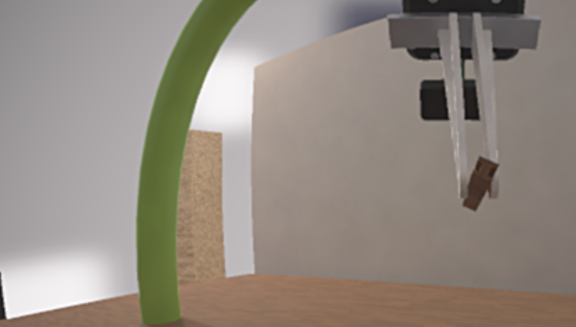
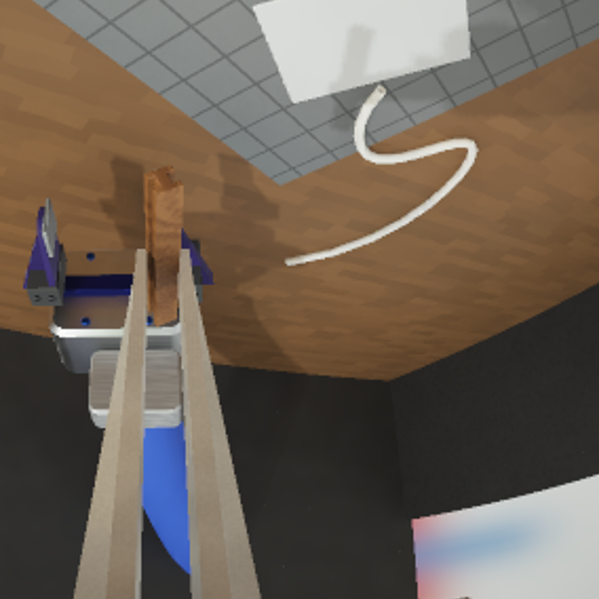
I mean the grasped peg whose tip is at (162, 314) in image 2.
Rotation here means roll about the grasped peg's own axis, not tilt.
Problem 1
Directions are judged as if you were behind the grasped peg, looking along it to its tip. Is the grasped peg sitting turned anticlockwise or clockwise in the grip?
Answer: Anticlockwise

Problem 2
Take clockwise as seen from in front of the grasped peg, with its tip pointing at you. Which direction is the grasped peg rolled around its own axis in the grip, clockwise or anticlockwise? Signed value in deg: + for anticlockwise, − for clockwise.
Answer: -24
